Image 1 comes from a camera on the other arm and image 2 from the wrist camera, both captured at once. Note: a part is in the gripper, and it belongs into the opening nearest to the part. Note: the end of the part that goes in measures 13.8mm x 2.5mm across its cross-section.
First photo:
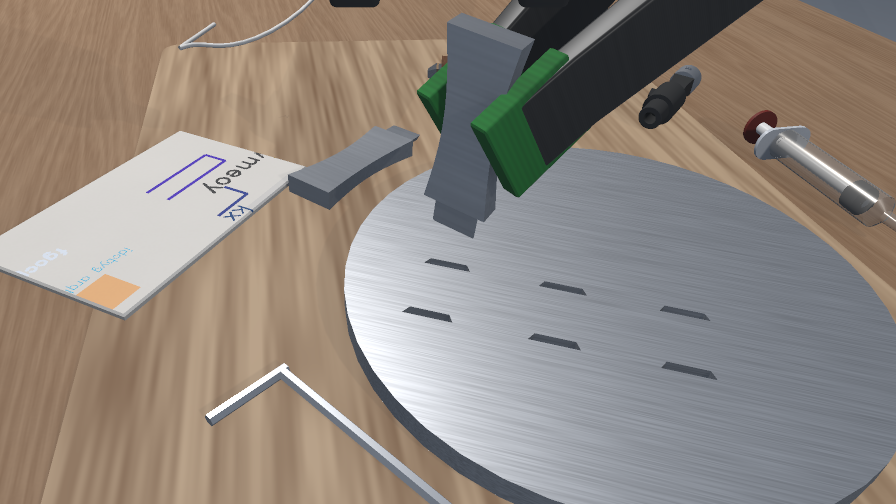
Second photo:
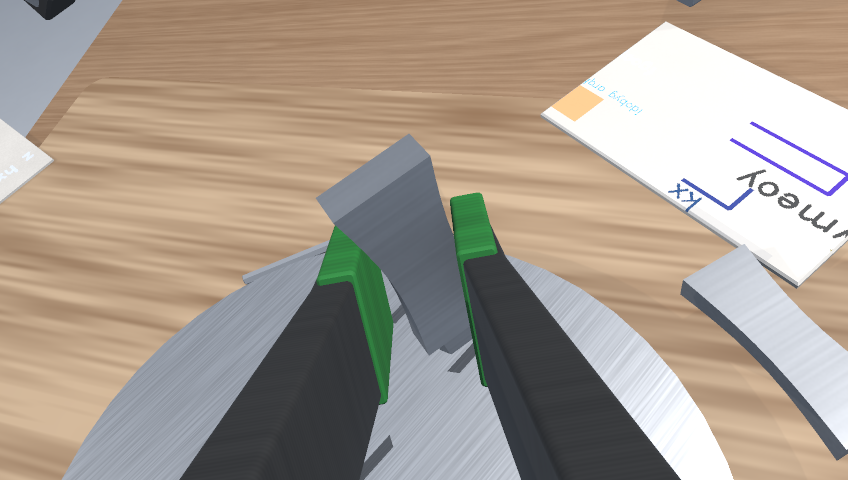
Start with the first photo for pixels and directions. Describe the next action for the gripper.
Tilt the part's back end 4 degrees to the left and 5 degrees away from the viewer, pivoting on its tip. Twist it 15 degrees anticlockwise, as seen from its back end. Shift the part 1 mm to the left and 2 mm toward the viewer. Then slide it straight in.
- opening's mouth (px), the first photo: (447, 264)
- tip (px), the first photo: (454, 227)
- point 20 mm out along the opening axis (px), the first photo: (452, 209)
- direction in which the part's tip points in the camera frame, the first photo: [-0.13, 0.72, 0.68]
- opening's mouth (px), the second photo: (470, 353)
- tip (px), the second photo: (467, 337)
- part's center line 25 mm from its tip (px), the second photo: (435, 284)
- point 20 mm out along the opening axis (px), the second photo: (457, 314)
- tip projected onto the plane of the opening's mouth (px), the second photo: (474, 360)
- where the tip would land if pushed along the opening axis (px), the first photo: (451, 260)
